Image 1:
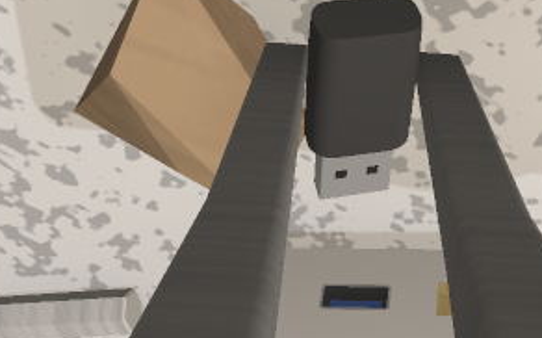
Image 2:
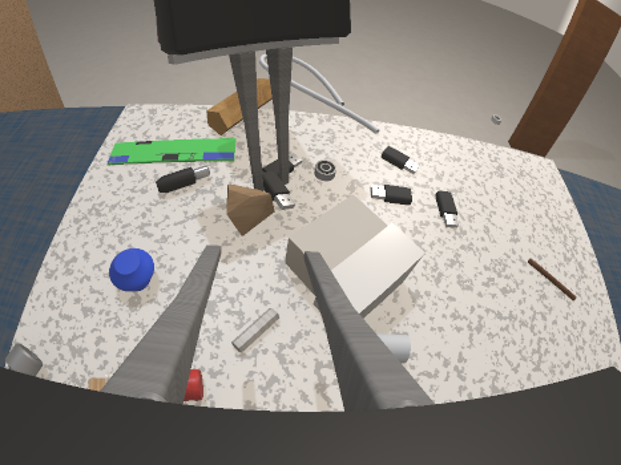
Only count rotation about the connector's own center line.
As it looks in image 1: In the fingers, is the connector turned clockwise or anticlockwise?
Anticlockwise
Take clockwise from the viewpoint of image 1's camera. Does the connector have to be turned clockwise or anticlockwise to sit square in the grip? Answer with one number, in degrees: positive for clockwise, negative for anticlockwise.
15
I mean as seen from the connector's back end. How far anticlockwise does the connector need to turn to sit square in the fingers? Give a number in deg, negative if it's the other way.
-15
